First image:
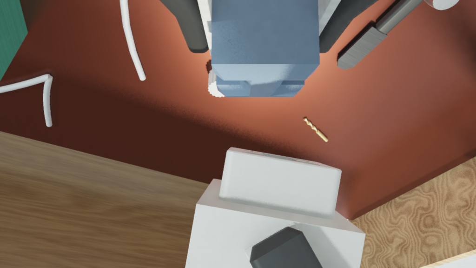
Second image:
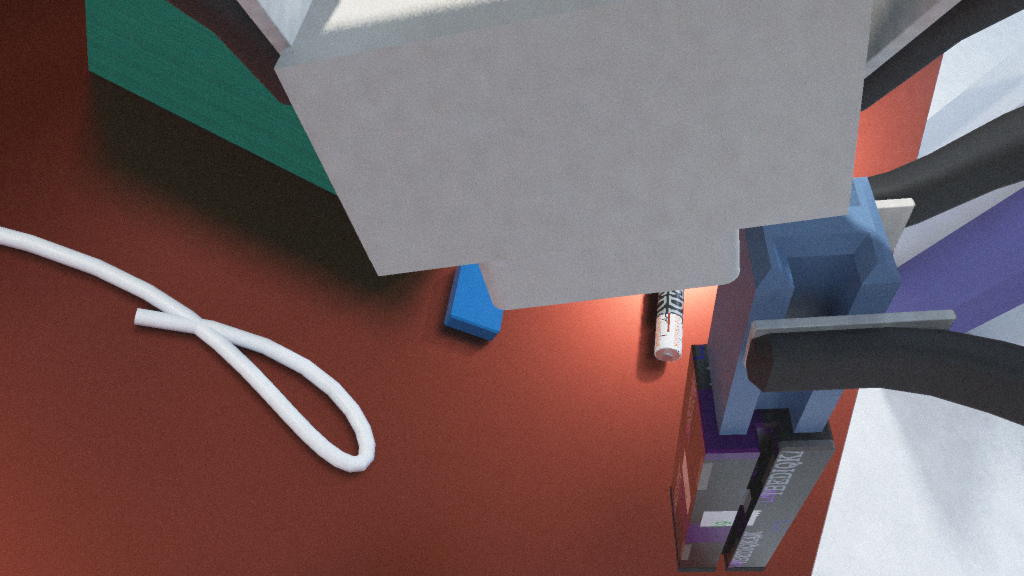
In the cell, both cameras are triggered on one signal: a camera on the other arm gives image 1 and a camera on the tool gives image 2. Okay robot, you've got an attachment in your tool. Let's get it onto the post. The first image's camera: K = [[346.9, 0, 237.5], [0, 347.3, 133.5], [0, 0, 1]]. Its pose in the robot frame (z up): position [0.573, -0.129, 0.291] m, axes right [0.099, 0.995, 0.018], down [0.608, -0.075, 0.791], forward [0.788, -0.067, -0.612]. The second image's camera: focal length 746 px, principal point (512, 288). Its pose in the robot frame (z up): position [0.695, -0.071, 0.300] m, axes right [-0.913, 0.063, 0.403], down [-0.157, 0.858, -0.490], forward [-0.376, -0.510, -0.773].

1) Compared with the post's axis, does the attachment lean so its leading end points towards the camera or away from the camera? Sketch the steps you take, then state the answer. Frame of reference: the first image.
If it were straight, the attachment would be seen about 87° from end-on
It's seen about 92° from end-on
Its rear end leans 92 - 87 = 5° away from the camera, so its leading end points towards the camera
Answer: towards

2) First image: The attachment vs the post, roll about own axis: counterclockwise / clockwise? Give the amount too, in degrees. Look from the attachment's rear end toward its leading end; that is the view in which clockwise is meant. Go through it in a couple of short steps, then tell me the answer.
Across its leading end, its midline runs from (228, 148) to (329, 165)
Matched to the post, that would run from (228, 148) to (329, 165)
So it's rolled about 0°
Answer: 0°

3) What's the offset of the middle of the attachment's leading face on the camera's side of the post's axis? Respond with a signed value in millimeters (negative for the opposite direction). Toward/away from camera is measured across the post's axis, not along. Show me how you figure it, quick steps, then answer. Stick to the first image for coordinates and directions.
The first image: leading end at (278, 156), post at (261, 89)
The second image: leading end at (608, 217), post at (816, 221)
Let g be the gap along the axis, d the offset away from the first image's camera, and s the offset to the right in the first image
s ≈ 3.6 mm
In the first image it looks 18.2 mm out along the axis: 0.97 g + 0.24 d - 0.01 s = 18.2
In the second image it looks -22.8 mm across the axis (right is positive): -0.86 d + 0.5 s = -22.8
Solving: g = 11.7 mm, d = 28.6 mm
Answer: -28.6

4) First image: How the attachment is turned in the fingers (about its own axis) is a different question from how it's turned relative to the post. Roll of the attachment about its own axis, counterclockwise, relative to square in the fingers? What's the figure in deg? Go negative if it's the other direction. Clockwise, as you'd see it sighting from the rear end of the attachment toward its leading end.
-2

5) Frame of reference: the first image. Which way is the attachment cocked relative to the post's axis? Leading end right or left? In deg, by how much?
right, 10°
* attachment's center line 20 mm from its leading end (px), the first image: (266, 230)
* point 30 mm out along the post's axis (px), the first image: (263, 249)
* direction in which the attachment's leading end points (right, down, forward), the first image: [0.17, -0.99, 0.01]
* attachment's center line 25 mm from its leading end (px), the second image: (573, 26)
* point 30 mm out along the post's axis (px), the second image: (878, 35)
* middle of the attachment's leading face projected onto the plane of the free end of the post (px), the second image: (609, 272)
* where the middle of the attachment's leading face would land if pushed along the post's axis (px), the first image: (278, 114)

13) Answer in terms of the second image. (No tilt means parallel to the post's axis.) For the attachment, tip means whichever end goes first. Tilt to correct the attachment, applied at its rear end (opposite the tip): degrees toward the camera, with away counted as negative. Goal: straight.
8°

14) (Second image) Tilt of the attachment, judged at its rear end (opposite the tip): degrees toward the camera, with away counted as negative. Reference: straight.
-8°
